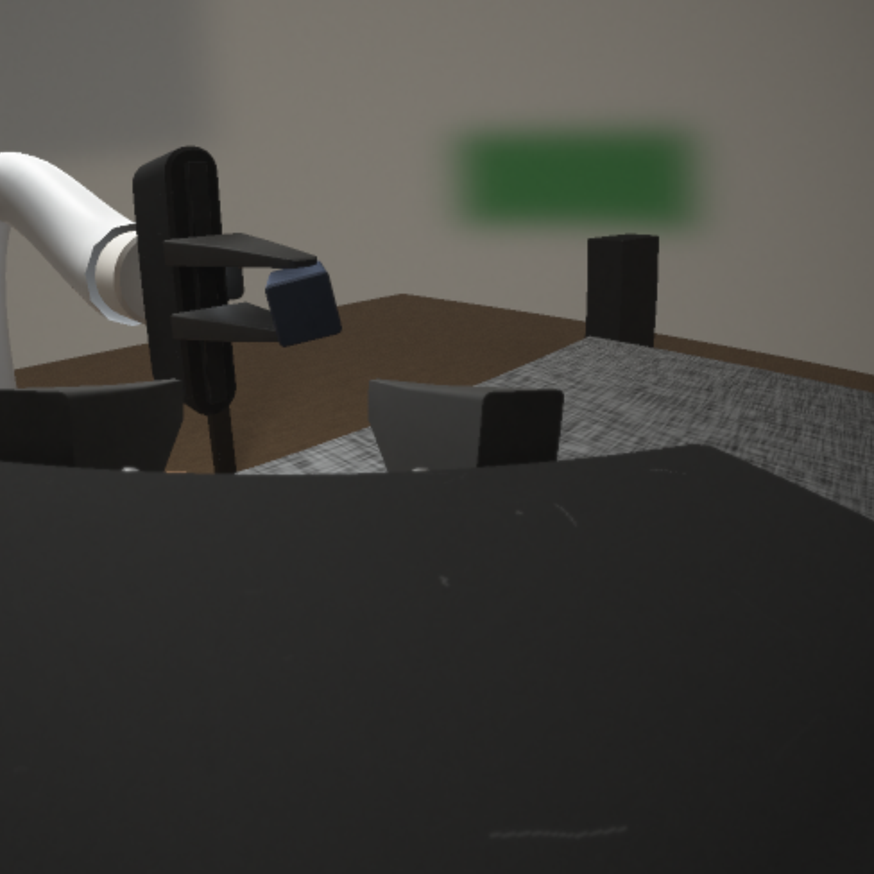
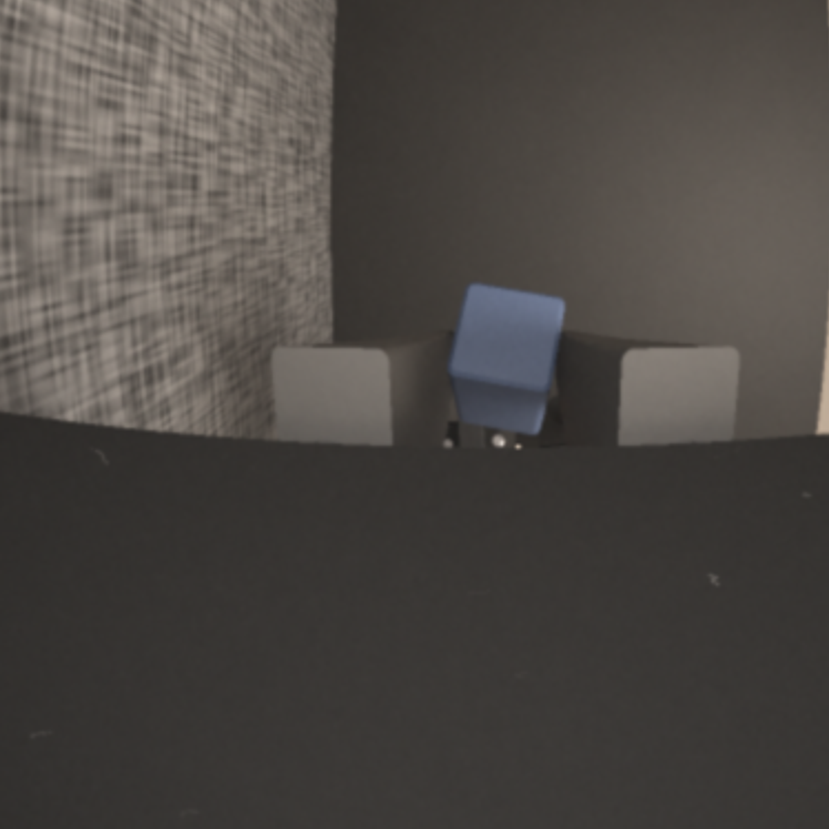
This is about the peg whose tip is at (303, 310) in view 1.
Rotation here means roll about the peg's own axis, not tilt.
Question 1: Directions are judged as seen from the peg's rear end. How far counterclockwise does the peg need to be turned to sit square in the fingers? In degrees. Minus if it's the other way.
11
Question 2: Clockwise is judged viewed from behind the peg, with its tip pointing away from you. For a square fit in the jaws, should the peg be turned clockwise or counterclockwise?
Counterclockwise
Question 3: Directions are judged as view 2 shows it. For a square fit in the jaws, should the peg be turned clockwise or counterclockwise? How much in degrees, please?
Counterclockwise, 11°
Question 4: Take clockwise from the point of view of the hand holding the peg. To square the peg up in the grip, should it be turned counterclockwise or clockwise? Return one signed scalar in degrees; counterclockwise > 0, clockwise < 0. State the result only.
11
